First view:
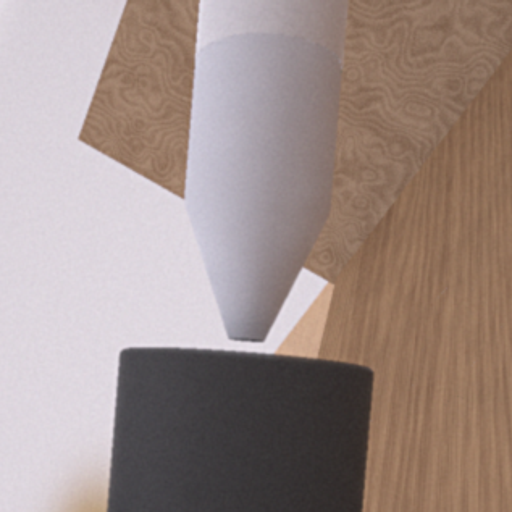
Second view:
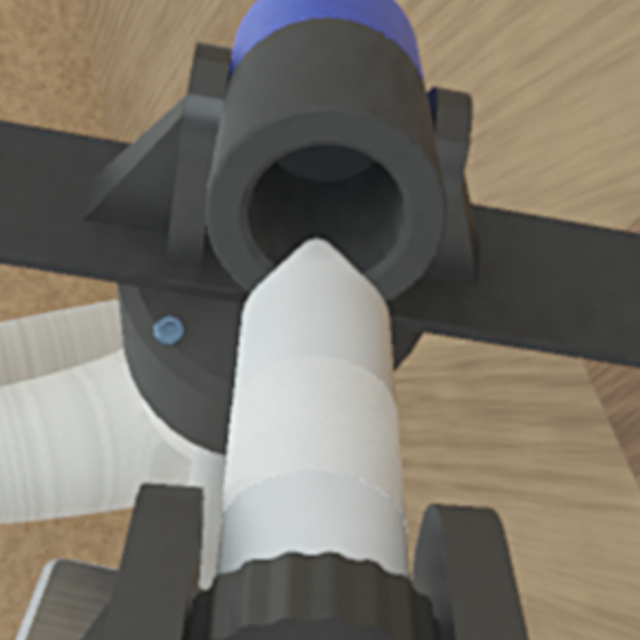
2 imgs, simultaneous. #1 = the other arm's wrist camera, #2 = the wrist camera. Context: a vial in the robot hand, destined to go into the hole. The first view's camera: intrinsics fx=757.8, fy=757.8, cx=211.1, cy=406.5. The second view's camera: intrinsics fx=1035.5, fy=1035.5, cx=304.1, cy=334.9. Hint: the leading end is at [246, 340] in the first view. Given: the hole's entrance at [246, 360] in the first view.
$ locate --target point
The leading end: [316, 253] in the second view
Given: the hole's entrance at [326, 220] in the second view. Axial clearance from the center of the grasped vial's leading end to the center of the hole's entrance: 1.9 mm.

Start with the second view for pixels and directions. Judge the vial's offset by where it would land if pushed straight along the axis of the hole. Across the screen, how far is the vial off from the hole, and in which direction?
1.0 mm to the left
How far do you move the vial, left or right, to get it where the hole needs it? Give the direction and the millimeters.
1.0 mm right
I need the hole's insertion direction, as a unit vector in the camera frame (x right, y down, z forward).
[0.02, -0.61, 0.80]
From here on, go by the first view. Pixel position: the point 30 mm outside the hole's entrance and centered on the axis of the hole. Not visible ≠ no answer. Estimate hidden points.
[268, 83]
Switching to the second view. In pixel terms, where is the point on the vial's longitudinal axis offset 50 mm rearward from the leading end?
[312, 615]
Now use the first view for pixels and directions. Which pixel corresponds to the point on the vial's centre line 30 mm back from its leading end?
[269, 51]
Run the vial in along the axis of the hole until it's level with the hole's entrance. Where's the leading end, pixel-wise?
[244, 358]
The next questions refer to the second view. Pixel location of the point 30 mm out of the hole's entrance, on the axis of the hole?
[326, 392]
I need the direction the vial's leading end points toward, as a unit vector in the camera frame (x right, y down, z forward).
[0.02, -0.61, 0.80]
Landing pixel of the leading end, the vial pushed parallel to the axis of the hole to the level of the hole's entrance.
[316, 245]
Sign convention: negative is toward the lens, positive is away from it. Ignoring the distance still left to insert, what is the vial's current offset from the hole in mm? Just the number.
3.4
